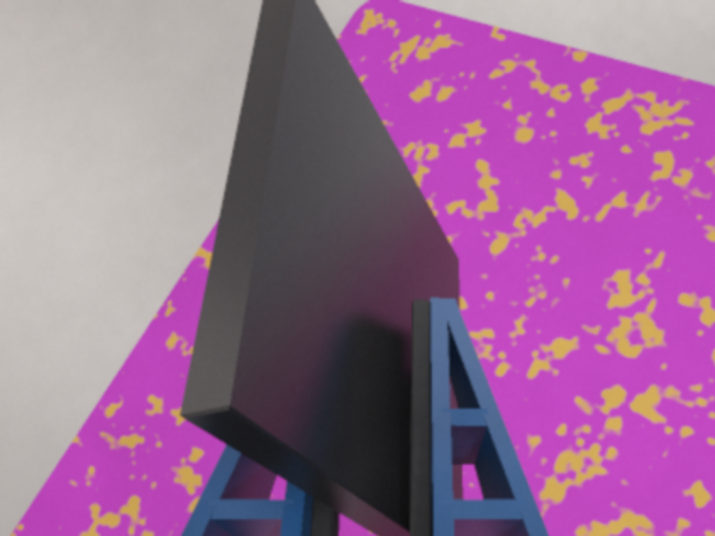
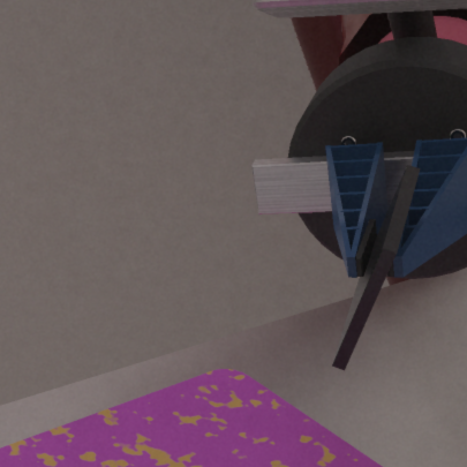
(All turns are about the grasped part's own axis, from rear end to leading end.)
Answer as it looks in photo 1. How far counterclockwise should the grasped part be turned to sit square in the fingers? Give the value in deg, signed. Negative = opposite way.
-24
